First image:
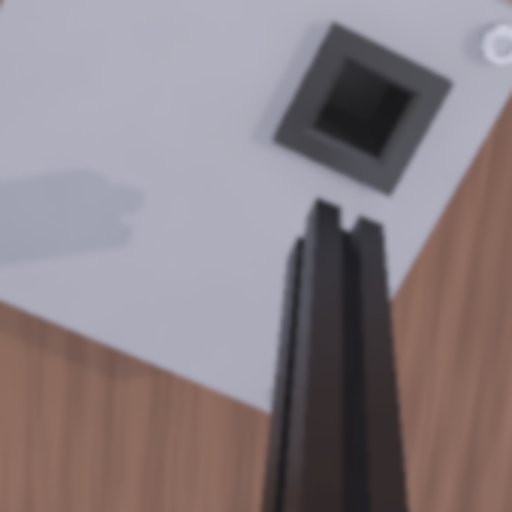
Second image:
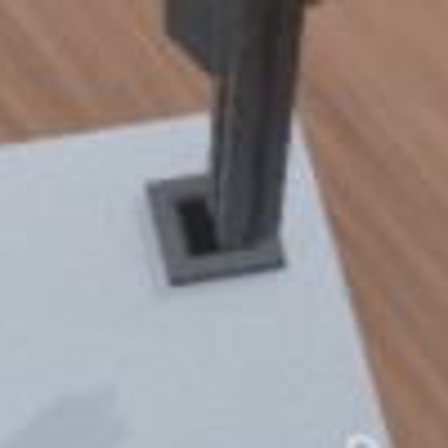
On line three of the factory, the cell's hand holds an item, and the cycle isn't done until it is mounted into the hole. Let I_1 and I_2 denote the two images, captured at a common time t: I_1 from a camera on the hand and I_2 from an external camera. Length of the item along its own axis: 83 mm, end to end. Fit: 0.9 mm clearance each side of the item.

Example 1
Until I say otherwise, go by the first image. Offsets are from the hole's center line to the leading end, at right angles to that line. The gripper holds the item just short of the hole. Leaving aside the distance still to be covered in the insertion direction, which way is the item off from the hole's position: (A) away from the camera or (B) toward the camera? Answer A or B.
A
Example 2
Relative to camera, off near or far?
Far
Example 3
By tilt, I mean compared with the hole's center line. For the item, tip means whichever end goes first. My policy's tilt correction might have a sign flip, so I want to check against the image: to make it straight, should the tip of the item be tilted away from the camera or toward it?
The tip should be tilted away from the camera.
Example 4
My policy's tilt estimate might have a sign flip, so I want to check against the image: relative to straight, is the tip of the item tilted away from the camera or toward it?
The tip is tilted toward the camera.
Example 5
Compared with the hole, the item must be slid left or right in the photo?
Right
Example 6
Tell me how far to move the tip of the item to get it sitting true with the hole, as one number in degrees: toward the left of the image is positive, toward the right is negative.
3°
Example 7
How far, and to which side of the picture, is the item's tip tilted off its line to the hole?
3° to the right
